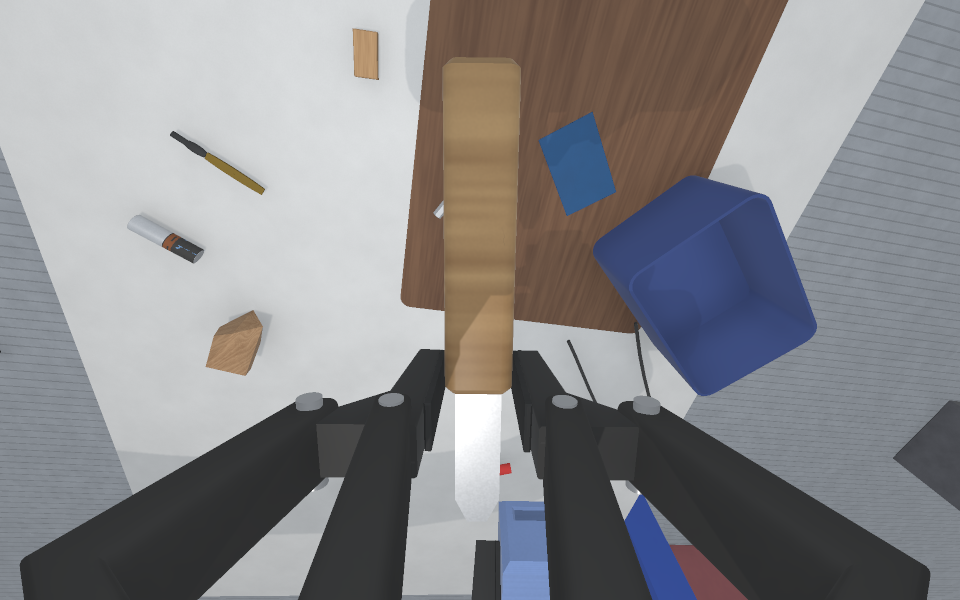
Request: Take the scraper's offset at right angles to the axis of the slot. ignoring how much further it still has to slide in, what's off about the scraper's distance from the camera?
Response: it's too close
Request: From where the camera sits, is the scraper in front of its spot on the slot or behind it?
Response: in front
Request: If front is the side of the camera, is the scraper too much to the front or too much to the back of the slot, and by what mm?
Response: Too much to the front, 10 mm.
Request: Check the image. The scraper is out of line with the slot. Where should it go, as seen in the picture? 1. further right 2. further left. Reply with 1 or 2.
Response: 1
